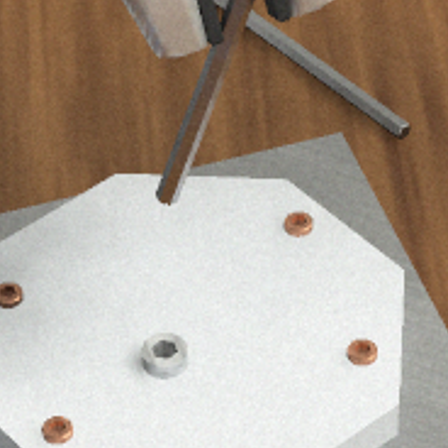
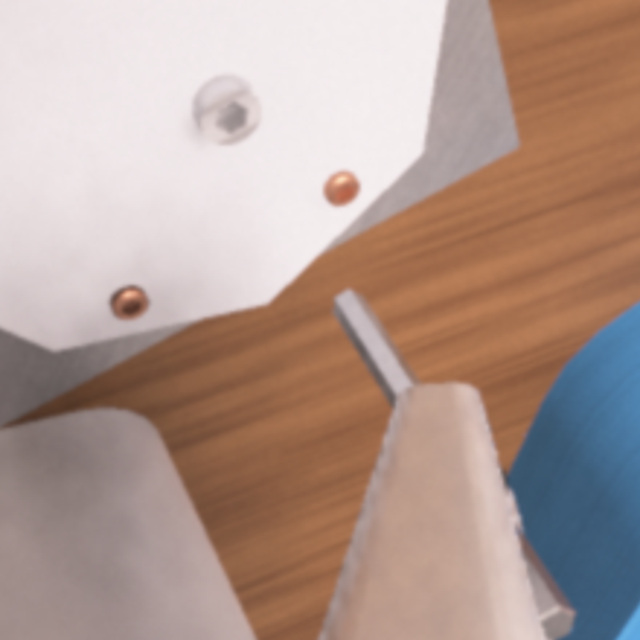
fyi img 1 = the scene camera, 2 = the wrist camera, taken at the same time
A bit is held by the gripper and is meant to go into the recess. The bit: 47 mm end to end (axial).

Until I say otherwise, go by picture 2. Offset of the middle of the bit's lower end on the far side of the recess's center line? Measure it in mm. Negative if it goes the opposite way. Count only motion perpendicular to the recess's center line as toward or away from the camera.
-1.2
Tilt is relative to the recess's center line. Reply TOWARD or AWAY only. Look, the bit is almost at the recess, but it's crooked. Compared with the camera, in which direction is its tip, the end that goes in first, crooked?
AWAY
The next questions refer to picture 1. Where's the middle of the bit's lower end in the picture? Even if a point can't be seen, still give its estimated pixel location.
(165, 199)
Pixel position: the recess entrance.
(164, 349)
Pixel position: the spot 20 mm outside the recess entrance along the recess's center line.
(158, 246)
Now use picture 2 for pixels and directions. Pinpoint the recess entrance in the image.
(232, 118)
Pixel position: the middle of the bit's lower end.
(347, 304)
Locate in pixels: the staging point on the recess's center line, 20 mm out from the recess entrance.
(311, 251)
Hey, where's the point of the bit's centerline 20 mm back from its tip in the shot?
(419, 415)
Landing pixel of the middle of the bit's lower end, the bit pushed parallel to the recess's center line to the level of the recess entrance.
(230, 107)
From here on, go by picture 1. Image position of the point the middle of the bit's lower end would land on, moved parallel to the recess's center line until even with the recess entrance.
(173, 349)
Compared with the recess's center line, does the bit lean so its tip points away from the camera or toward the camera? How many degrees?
6 degrees toward
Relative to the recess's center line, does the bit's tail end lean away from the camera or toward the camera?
Away
